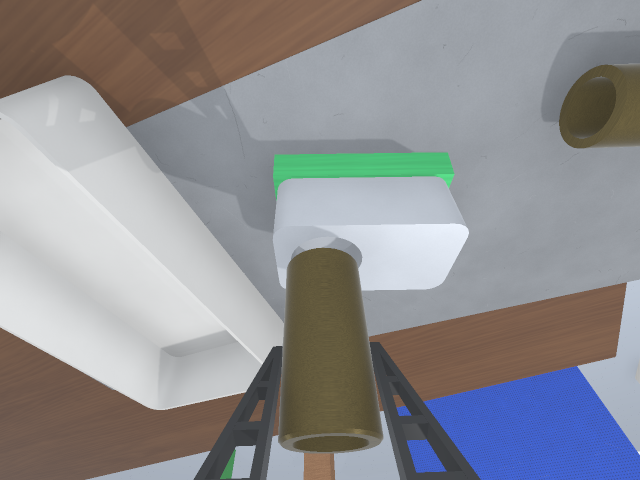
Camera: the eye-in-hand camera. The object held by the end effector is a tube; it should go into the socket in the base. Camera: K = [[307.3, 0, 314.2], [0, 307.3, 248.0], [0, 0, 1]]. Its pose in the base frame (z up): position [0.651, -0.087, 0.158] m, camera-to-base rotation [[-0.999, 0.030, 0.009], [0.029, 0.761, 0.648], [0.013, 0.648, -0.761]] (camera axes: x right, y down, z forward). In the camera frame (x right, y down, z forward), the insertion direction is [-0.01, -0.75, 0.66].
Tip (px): (322, 271)
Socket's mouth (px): (326, 261)
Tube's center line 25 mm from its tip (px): (324, 312)
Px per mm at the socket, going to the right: 1.7
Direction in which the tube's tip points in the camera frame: [-0.02, -0.74, 0.67]
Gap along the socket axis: 11.6 mm
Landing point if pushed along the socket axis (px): (321, 255)
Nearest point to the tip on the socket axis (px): (327, 277)

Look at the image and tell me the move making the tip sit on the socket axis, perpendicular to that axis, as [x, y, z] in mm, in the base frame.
[-2.7, 5.4, -0.8]

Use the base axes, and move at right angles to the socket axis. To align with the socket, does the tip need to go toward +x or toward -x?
-x

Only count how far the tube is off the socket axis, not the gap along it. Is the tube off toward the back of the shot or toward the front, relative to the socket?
Toward the front

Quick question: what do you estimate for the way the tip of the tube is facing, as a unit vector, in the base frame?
[0.00, -0.13, -0.99]

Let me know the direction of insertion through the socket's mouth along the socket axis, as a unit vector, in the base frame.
[0.00, -0.15, -0.99]
